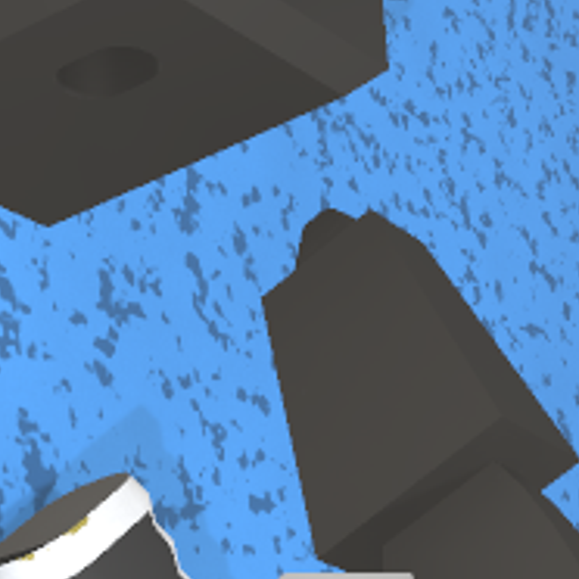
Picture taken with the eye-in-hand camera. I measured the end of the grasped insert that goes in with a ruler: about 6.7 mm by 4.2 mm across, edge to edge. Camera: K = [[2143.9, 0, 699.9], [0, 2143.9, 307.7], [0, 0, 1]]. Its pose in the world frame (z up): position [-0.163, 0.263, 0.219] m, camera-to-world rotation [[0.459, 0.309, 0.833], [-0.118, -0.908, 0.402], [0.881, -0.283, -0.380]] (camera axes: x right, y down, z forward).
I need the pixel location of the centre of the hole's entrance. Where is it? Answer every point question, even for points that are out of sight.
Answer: (107, 73)
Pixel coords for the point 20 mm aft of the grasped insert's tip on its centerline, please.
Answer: (411, 421)
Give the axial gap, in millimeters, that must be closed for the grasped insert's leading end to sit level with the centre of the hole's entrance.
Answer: 3.4 mm
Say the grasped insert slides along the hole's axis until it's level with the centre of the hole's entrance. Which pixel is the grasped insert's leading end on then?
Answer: (318, 183)
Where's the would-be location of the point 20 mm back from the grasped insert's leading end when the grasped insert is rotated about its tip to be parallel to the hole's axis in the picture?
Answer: (338, 468)
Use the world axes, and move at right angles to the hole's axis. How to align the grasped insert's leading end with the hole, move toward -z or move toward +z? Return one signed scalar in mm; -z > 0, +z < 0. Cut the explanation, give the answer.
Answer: 1.2
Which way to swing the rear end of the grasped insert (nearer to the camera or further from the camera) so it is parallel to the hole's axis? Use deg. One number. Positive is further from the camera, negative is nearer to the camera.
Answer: 15
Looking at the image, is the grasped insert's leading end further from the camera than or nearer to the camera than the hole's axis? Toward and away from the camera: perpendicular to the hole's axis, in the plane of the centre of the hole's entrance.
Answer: Further
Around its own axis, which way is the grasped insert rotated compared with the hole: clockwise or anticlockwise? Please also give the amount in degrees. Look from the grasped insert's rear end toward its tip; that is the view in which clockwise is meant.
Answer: 2° clockwise
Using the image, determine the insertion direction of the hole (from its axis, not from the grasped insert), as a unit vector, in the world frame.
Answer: [0.00, 1.00, -0.02]
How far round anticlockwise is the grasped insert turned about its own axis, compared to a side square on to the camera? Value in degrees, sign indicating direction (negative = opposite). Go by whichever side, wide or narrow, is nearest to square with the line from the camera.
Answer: 24
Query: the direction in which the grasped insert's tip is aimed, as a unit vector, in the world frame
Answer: [0.04, 0.93, -0.37]
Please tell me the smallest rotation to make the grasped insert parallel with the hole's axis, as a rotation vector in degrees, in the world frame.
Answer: [21, 0, 3]
